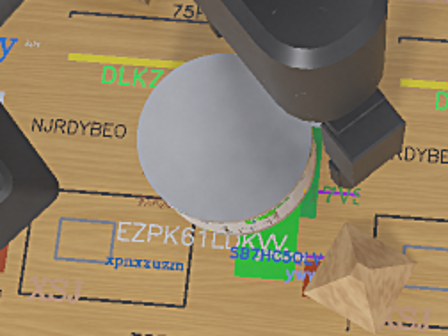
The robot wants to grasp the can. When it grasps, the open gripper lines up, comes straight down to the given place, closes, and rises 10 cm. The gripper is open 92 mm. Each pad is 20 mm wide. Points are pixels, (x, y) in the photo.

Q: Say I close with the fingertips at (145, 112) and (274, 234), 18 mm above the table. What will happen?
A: It's held firmly, and lifts cleanly.
